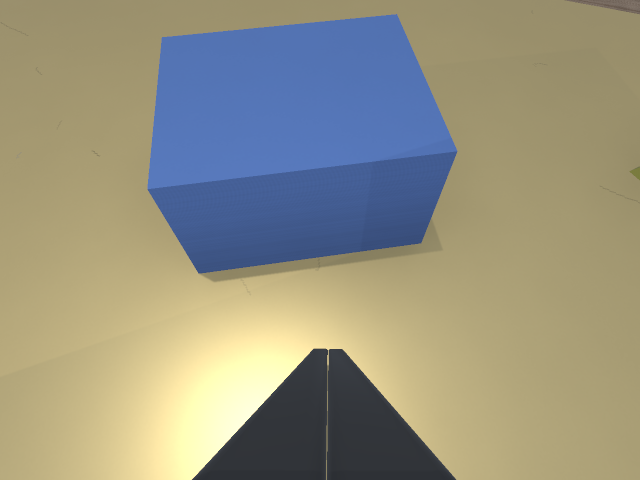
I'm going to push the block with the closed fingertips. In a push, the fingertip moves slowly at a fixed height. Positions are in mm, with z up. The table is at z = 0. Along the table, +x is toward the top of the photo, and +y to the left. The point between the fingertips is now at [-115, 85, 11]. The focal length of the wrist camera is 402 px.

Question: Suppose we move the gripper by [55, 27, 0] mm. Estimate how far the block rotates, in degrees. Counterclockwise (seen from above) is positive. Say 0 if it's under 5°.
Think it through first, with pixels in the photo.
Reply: The push goes from [328, 359] to [248, 203].
In the photo, it goes mostly up.
The center of mass is at [297, 144]. Projected to the push's height, it's at [299, 169].
The push's line passes left of the center of mass.
Pushing up, left of the center of mass, turns it clockwise.
Answer: -19

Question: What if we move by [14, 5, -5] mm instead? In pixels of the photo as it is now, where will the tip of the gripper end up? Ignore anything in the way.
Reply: [311, 318]
